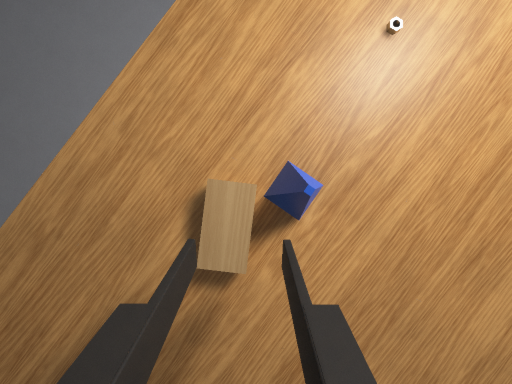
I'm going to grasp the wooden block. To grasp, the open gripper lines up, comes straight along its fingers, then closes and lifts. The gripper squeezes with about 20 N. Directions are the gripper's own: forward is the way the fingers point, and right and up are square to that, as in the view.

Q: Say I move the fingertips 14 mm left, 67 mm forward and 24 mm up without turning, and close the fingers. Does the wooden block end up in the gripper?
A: Yes
